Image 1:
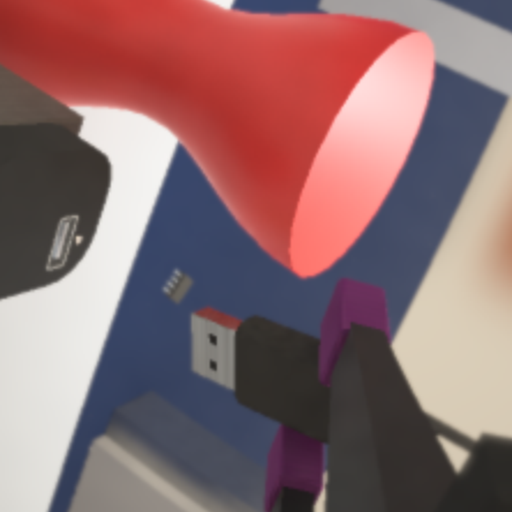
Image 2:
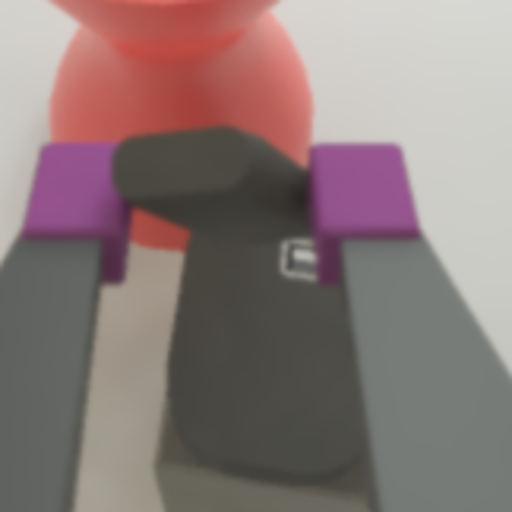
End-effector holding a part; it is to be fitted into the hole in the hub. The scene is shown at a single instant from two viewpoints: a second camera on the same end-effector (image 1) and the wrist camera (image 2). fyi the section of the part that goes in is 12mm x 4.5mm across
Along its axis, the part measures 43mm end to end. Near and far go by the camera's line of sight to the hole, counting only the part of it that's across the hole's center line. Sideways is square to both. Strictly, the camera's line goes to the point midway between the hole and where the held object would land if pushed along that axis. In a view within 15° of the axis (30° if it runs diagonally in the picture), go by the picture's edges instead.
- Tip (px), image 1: [199, 338]
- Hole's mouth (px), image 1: [62, 242]
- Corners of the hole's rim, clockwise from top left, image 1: [62, 220], [76, 217], [62, 264], [48, 267]
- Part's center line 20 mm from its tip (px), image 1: [281, 374]
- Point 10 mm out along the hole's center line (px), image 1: [93, 265]
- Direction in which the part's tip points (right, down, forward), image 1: [-0.79, -0.15, 0.59]
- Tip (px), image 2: [290, 223]
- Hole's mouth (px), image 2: [322, 261]
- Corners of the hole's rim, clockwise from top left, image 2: [287, 242], [359, 252], [357, 281], [284, 270]
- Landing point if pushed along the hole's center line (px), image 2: [277, 318]
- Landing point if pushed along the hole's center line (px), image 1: [38, 223]
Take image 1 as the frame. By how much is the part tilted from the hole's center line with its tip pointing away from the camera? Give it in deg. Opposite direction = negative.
+20
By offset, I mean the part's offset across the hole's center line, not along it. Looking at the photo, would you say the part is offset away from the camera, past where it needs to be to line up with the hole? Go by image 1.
No
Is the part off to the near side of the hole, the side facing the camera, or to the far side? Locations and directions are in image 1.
near
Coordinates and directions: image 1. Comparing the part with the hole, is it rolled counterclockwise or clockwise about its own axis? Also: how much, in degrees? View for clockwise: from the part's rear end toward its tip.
8 deg counterclockwise
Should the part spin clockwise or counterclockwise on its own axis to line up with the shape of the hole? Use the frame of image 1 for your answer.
Clockwise
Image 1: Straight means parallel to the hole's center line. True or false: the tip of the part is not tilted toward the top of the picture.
True
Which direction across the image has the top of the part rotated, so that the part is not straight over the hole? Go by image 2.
Left
